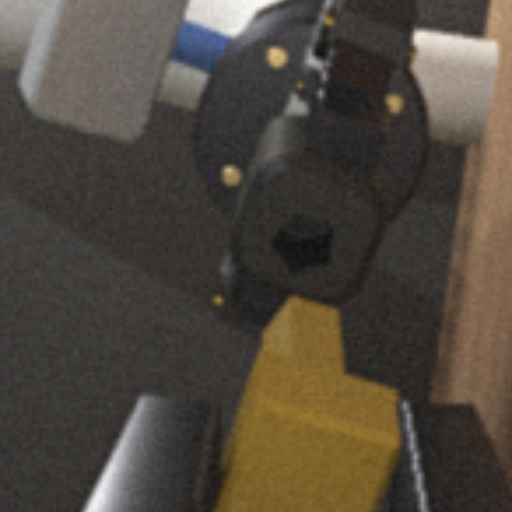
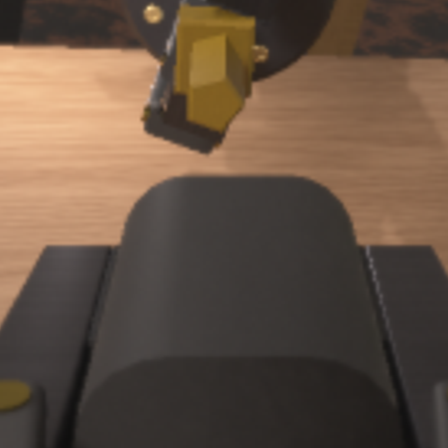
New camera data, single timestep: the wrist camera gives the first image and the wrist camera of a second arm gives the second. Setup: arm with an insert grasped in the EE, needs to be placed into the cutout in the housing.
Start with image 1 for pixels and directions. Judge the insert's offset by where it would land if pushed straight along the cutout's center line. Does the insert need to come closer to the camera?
No.
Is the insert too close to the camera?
Yes.
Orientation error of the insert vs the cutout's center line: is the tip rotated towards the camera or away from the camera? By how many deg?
1° away
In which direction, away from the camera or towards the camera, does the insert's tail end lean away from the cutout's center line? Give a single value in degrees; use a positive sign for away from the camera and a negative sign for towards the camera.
-1
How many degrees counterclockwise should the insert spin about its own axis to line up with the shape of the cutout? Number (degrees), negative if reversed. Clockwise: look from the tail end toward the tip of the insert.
-3
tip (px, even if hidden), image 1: (304, 331)
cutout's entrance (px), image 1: (304, 244)
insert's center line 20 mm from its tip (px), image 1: (305, 384)
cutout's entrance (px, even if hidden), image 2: (253, 272)
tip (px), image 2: (214, 104)
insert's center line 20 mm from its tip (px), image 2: (214, 76)
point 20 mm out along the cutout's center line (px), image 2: (251, 212)
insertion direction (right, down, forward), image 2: [0.00, 0.37, -0.93]
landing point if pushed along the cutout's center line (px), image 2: (203, 259)
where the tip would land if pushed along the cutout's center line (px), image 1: (307, 211)
